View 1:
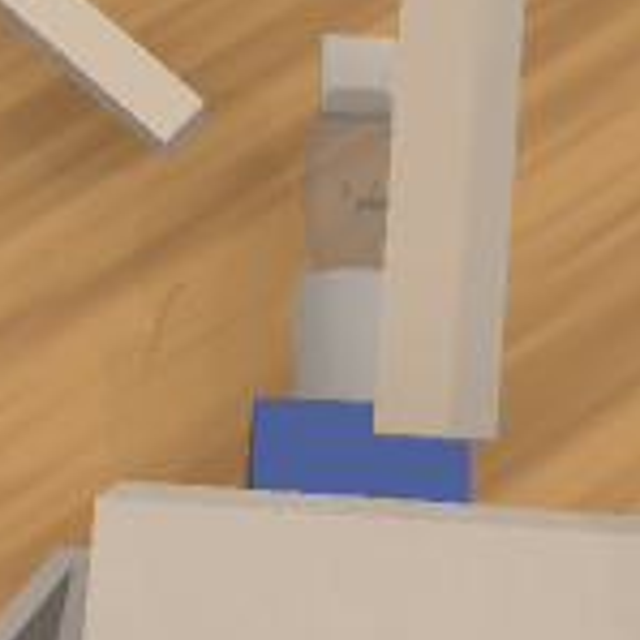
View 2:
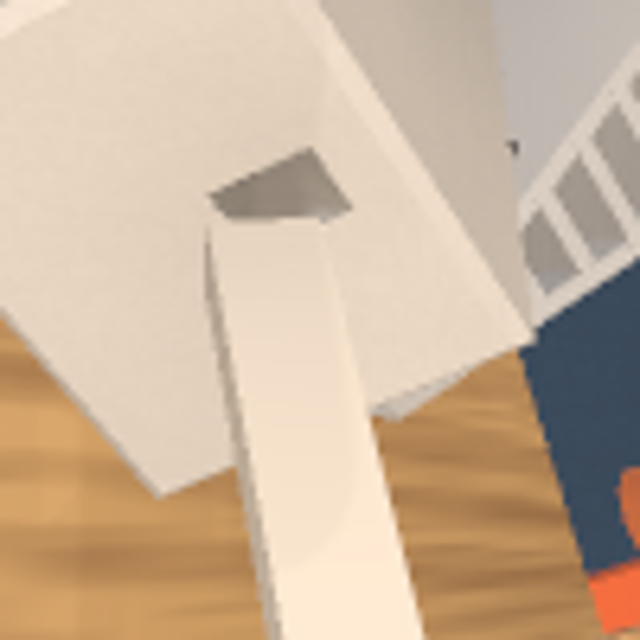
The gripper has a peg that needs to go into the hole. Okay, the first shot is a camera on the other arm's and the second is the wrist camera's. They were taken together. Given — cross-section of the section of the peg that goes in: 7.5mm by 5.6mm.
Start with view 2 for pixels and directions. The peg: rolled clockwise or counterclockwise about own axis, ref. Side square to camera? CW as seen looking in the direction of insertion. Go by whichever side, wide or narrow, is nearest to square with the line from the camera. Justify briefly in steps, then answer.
Across its tip, its midline runs from (205, 256) to (317, 250)
Square to the camera, that would run from (206, 265) to (316, 241)
So it's rolled about 11° clockwise
Final answer: clockwise
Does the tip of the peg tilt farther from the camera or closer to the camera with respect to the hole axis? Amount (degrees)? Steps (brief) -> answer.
Tip at (261, 253)
30 mm back along its center line: (326, 556)
If it were straight, that would be at (265, 581)
The difference has a component of 21.3 px closer to the camera
At about 11.94 px/mm, that's 21.3 / 11.94 = 1.8 mm
Its tail end leans asin(1.8 / 30) = 3° that way, so its tip points farther from the camera
Final answer: 3° farther
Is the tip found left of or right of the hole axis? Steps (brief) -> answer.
Tip at (261, 253), hole at (280, 203)
Gap along the axis ≈ 5.2 mm
Pushed straight in, it lands at (260, 205)
Its miss has a component of 20.0 px left
Scale that way ≈ 14.7 px/mm
Offset = 20.0 / 14.7 = 1.4 mm
Final answer: left
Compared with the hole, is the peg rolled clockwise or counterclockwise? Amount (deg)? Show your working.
Across its tip, its midline runs from (205, 256) to (317, 250)
Matched to the hole, that would run from (213, 280) to (310, 226)
So it's rolled about 31° clockwise
Final answer: 31° clockwise
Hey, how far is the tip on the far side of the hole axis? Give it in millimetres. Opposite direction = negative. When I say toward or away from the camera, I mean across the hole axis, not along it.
+0.1
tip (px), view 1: (435, 438)
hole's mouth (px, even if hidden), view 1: (424, 511)
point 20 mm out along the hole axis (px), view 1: (441, 223)
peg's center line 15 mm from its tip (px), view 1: (449, 220)
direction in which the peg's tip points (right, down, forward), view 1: [-0.06, 1.00, 0.01]
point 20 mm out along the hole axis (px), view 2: (285, 402)
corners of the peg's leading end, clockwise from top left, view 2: (205, 221), (319, 215), (315, 285), (204, 291)
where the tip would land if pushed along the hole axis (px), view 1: (431, 513)
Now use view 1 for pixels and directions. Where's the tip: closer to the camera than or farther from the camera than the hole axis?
farther
